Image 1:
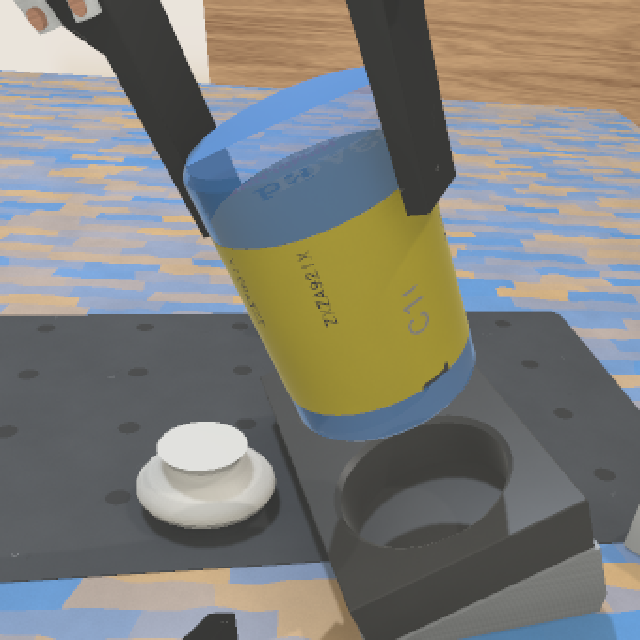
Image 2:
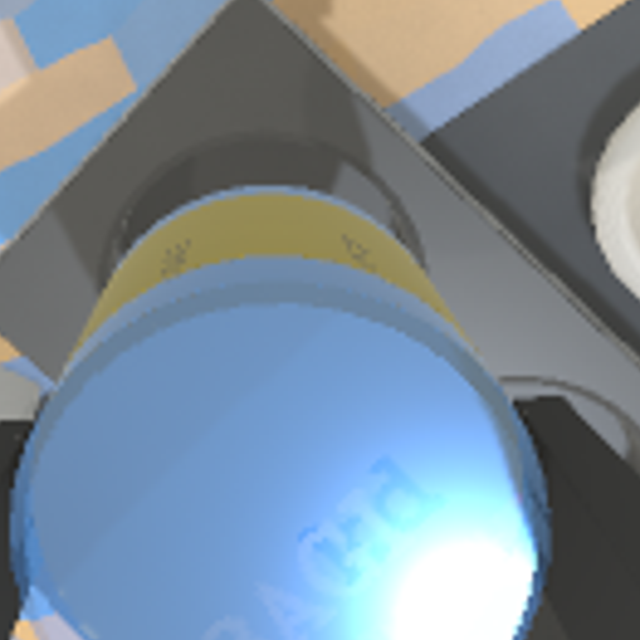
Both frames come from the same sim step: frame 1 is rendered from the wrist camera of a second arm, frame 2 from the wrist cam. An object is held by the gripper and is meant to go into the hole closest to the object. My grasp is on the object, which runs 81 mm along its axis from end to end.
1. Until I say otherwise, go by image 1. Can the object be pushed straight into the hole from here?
Yes. It's lined up and straight, so slide it straight in.
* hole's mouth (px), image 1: [420, 477]
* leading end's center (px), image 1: [386, 382]
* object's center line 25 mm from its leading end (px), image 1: [361, 316]
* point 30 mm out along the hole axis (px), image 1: [397, 415]
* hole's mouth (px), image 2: [261, 297]
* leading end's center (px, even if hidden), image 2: [266, 358]
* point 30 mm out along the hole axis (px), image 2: [262, 333]
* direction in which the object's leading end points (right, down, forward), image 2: [0.06, -0.25, 0.97]
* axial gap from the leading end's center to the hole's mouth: 43.1 mm
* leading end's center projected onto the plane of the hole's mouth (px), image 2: [263, 302]
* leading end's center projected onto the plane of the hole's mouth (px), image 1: [420, 475]
